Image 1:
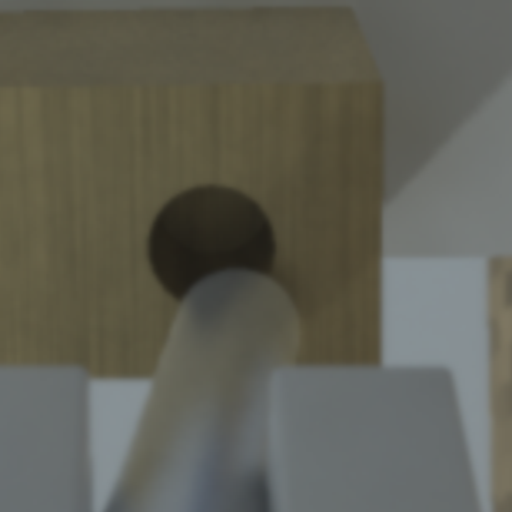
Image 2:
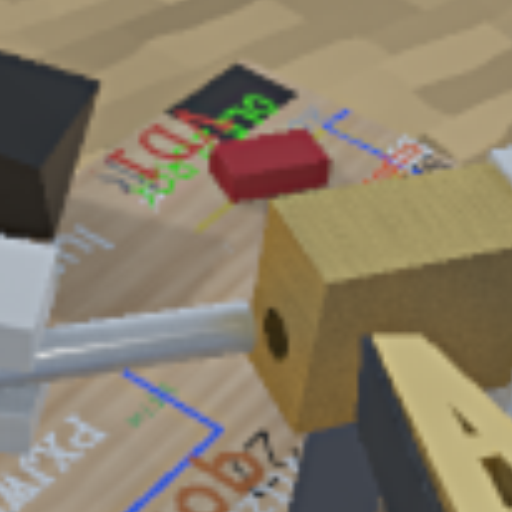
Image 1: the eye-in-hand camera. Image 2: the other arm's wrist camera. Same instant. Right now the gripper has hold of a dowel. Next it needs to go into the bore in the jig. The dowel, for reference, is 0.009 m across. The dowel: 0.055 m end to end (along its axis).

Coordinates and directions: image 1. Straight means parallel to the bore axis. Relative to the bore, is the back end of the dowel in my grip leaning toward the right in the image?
No

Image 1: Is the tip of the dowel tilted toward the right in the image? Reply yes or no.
yes

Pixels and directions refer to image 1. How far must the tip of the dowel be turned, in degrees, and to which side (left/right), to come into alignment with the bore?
4 degrees, left

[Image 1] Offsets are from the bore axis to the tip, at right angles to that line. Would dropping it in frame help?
No

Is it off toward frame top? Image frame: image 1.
No

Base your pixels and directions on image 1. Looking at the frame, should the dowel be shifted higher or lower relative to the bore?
Higher

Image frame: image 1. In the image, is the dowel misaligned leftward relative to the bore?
No
